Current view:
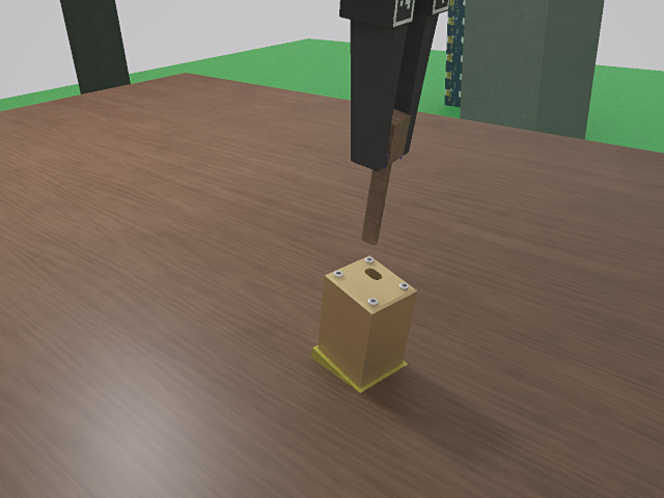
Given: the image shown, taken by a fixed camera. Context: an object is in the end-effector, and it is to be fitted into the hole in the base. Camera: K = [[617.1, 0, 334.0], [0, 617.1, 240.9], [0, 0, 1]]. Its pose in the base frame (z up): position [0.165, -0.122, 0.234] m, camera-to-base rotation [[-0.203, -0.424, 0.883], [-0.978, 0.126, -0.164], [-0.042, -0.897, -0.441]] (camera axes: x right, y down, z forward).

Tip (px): [369, 240]
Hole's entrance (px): [373, 274]
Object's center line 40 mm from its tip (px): [379, 178]
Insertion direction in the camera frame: [-0.08, 0.82, 0.57]
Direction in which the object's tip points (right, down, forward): [-0.10, 0.78, 0.61]
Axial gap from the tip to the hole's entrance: 21.2 mm

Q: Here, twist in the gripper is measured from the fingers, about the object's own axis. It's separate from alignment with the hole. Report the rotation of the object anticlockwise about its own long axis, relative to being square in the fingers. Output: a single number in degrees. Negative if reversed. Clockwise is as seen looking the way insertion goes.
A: 0

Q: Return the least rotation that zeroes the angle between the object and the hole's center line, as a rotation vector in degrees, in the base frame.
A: [0, 3, 0]

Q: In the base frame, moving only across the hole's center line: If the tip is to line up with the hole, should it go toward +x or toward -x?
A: -x

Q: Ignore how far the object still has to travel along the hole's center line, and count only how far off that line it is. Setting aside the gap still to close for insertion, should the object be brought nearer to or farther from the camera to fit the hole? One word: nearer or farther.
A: nearer

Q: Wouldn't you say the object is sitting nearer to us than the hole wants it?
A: No

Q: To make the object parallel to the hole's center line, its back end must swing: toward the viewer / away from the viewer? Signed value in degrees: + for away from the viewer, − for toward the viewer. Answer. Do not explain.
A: 3

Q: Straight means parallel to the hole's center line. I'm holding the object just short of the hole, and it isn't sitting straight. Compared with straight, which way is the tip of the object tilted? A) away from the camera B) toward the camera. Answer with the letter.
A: A

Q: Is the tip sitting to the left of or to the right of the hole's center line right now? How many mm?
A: Left, 5.0 mm

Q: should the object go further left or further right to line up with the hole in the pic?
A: further right

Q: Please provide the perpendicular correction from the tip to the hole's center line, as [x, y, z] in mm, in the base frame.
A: [-3.3, -4.1, -0.9]

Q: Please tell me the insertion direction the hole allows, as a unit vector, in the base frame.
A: [0.17, 0.09, -0.98]

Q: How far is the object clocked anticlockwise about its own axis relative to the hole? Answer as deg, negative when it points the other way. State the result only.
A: 14

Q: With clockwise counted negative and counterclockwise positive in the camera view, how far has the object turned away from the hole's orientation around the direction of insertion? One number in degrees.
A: +14°

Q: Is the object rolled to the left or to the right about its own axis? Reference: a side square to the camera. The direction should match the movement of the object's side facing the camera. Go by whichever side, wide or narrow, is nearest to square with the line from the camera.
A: Left
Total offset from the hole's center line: 5.3 mm
